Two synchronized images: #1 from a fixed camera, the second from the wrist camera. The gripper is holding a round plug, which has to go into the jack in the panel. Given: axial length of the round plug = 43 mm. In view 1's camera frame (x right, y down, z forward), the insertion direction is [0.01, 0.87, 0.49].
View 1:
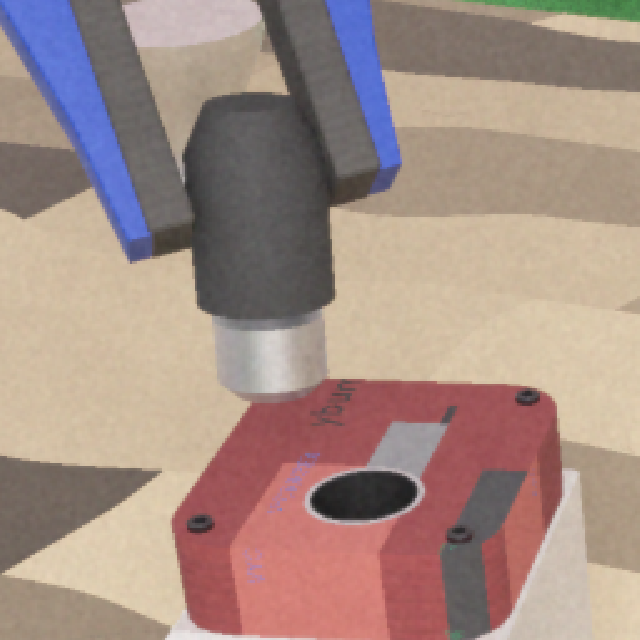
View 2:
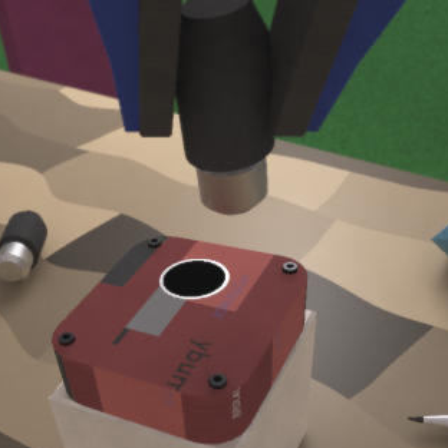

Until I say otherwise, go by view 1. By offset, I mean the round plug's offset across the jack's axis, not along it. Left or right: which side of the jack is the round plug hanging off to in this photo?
left

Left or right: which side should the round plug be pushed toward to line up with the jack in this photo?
right

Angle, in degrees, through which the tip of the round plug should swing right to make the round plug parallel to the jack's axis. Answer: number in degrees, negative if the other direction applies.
3.2

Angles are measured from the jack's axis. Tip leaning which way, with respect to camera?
Toward the camera.

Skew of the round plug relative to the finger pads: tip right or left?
Left

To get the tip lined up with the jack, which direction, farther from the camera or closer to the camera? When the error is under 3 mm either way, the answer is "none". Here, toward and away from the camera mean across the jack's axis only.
none

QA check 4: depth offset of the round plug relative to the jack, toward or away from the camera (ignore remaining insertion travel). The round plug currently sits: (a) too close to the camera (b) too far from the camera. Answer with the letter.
a
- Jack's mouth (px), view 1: (364, 495)
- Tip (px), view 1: (274, 390)
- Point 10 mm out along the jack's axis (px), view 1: (356, 437)
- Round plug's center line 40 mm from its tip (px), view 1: (251, 121)
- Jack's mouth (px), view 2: (194, 278)
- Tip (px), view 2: (234, 200)
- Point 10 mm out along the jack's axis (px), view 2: (191, 244)
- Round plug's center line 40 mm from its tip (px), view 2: (216, 18)
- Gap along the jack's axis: 20.3 mm
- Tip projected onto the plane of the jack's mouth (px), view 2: (236, 273)
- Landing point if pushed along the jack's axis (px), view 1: (292, 511)

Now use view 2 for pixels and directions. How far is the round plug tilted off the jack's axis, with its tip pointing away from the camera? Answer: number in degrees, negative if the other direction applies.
6.6

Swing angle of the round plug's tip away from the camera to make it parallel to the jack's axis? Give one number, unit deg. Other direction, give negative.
-6.6

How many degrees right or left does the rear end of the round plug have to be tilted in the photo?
3.8° right.
